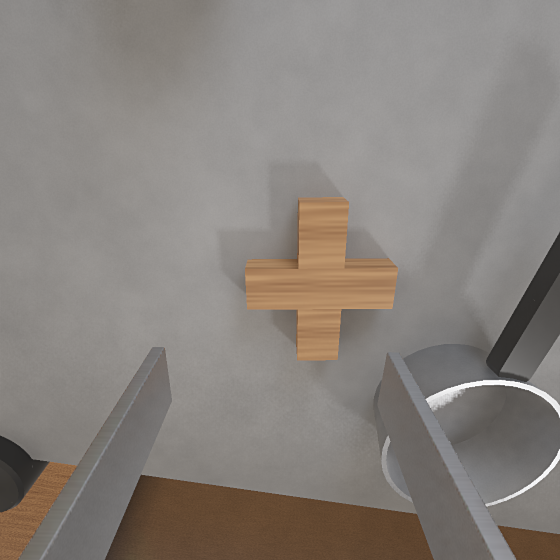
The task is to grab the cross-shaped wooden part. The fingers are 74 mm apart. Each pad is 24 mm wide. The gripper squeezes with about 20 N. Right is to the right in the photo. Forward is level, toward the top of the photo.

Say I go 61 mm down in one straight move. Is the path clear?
Yes.
